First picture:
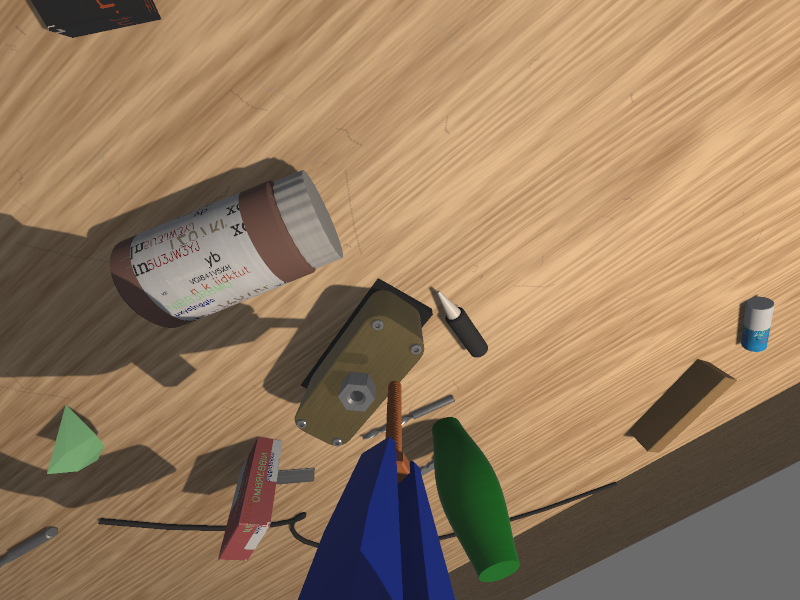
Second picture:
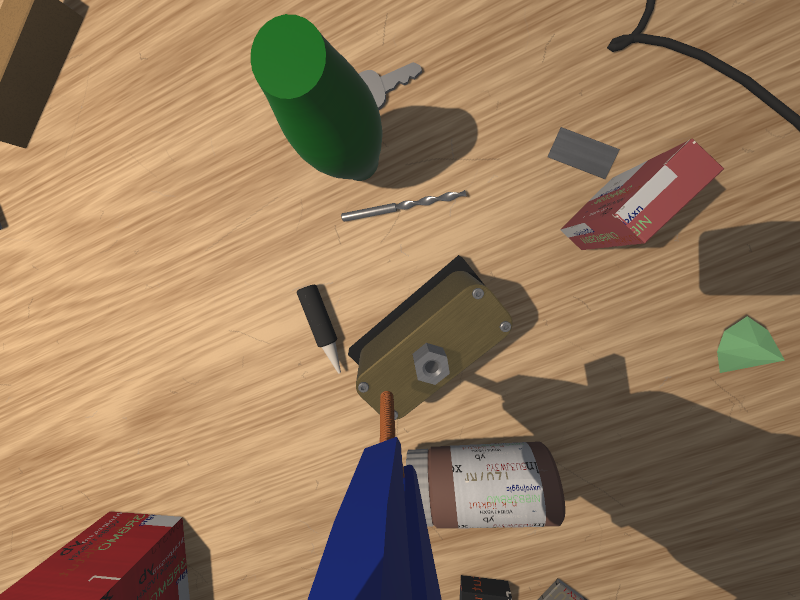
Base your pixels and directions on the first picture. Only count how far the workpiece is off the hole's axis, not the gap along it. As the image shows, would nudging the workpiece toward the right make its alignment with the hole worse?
Yes

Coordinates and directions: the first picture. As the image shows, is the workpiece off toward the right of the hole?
Yes

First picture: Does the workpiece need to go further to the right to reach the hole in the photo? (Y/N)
N

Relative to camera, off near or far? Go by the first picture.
Near

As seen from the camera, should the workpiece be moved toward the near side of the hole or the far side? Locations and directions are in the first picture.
far
